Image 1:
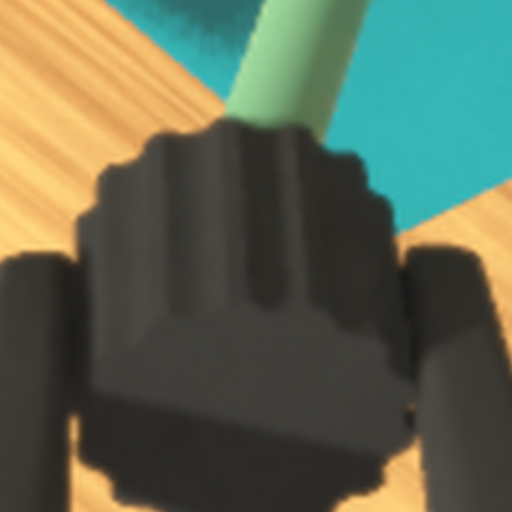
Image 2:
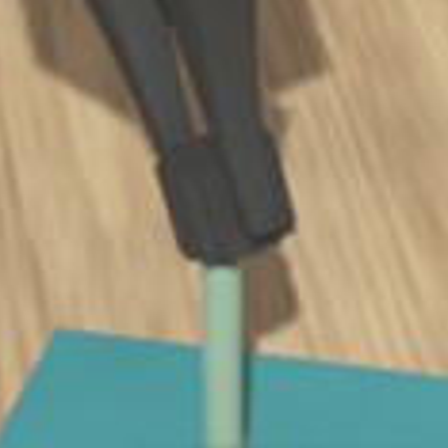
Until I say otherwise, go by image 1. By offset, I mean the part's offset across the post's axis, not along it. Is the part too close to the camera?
No.
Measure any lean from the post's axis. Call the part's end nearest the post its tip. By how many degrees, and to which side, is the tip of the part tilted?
15° to the left
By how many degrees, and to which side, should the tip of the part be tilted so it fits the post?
15° to the right
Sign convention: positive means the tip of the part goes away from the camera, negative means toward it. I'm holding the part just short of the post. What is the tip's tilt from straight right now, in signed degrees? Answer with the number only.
11
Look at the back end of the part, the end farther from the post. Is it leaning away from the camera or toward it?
Toward it
